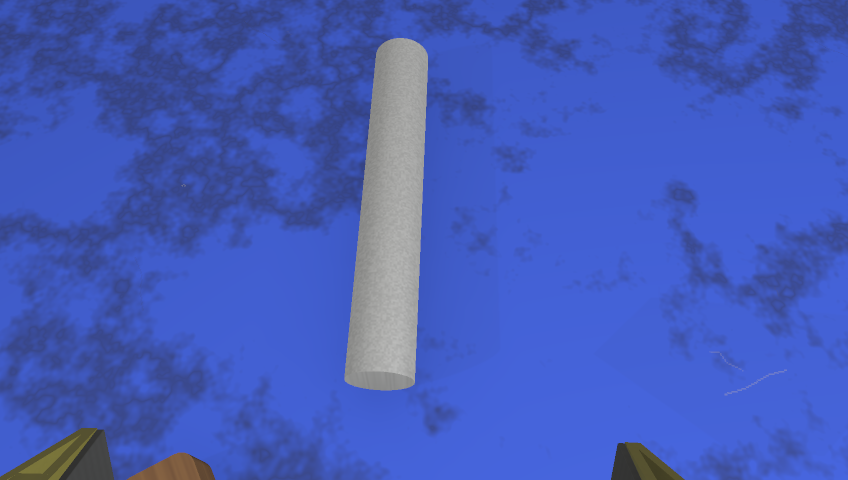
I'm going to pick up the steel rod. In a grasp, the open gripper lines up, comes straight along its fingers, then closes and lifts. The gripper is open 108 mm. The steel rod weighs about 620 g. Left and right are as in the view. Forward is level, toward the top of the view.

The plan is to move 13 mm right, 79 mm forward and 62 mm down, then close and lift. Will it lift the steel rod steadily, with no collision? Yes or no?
No

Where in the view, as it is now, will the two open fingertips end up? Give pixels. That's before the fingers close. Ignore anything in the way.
(272, 262) and (563, 271)

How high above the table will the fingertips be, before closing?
26 mm

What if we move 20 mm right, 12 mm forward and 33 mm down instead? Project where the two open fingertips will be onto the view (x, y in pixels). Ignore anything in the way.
(250, 434) and (641, 444)

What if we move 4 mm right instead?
(131, 462) and (630, 475)

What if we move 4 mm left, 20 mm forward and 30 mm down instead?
(162, 403) and (553, 413)
